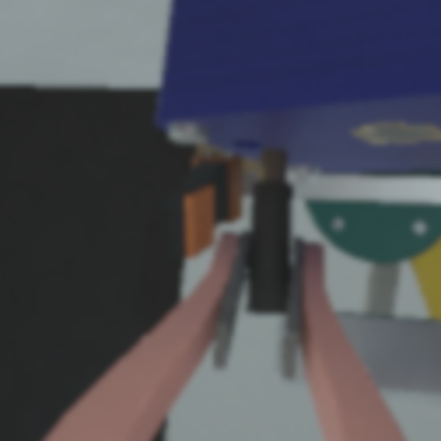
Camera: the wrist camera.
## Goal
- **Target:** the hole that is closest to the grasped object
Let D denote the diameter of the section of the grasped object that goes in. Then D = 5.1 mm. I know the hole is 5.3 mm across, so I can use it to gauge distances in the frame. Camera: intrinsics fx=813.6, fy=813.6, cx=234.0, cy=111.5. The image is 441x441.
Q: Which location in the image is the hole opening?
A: [247, 144]
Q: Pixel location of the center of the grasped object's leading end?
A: [274, 151]
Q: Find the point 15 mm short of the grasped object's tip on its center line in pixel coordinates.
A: [270, 234]
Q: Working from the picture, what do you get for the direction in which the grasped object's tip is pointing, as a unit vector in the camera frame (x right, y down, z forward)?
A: [0.06, -0.94, 0.33]
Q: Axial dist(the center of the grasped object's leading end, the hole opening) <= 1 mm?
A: Yes
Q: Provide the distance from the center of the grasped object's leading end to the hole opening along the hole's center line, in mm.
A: 0.7
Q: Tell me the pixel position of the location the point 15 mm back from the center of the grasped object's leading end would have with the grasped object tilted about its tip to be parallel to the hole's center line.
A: [267, 235]
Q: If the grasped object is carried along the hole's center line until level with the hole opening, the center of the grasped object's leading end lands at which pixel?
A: [274, 147]
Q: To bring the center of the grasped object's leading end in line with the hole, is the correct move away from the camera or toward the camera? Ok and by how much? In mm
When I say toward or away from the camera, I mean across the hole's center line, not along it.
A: Hard to tell from this view: somewhere between 5.0 mm toward and 9.0 mm away. I'd look again from closer, or from another side.
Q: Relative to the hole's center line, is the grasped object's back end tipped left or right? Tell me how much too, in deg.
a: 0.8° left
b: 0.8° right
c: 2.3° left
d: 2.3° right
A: d
